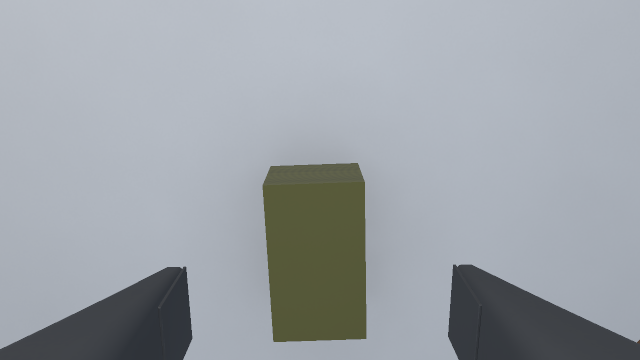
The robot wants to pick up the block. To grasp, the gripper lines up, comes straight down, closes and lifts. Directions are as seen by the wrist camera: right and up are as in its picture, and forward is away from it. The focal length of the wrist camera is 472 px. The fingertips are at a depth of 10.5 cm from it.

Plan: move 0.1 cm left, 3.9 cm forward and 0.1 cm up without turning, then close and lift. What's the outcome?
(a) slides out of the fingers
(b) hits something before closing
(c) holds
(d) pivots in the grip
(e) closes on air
e

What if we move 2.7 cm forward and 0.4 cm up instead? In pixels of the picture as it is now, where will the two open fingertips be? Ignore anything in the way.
(216, 265) and (423, 263)

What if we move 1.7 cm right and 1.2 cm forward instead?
(269, 290) and (504, 289)

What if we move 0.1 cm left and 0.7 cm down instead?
(184, 336) and (445, 334)
